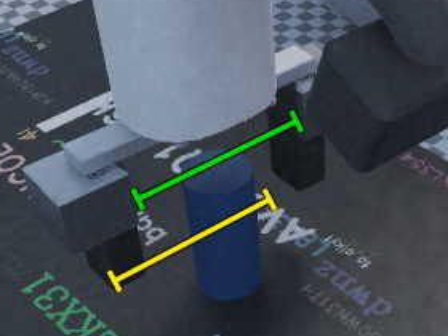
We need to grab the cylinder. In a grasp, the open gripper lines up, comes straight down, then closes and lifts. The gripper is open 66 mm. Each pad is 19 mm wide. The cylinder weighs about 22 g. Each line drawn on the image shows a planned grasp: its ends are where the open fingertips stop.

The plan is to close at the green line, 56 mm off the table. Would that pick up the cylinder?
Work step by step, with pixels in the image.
Open fingertips: (138, 199) and (296, 121)
Way in: clear.
Between the pads: nothing. They close 5 mm short of it.
Answer: No.
